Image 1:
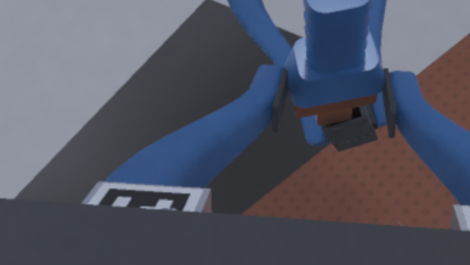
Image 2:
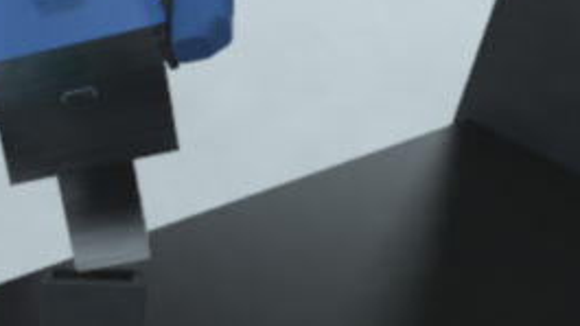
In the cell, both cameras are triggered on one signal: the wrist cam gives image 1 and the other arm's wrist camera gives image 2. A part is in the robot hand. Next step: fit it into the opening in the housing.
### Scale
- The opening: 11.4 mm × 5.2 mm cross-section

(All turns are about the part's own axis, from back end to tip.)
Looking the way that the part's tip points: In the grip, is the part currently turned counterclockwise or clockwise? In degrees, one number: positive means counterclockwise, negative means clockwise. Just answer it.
15
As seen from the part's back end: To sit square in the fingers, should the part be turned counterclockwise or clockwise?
Clockwise
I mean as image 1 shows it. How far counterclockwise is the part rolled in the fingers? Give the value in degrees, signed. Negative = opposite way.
15
